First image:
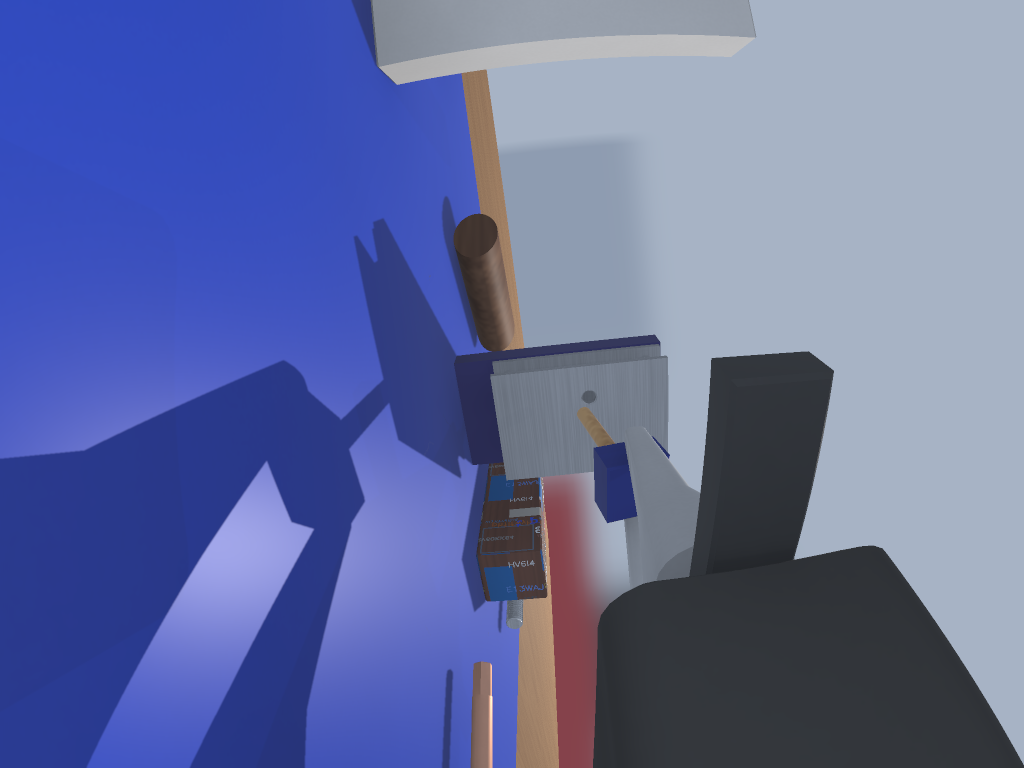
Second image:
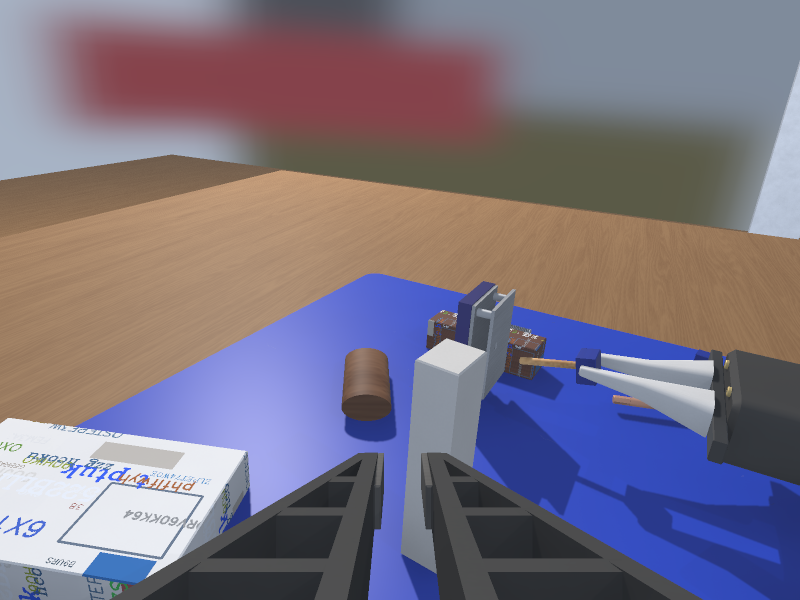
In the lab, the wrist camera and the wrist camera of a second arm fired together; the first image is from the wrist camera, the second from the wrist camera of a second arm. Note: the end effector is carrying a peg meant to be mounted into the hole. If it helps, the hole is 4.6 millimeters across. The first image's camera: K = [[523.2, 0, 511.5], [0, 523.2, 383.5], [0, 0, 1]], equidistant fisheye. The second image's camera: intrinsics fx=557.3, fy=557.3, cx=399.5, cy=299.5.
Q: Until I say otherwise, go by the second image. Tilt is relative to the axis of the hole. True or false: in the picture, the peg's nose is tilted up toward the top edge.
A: False

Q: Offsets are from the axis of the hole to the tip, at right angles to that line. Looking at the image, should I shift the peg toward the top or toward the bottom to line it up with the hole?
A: Shift it toward the top of the image.

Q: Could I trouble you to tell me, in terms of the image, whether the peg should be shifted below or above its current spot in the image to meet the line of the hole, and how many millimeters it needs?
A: Above, 4.3 mm

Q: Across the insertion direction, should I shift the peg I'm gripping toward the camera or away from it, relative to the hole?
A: I should shift it away from the camera.

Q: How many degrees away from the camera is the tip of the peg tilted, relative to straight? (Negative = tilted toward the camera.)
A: 6°
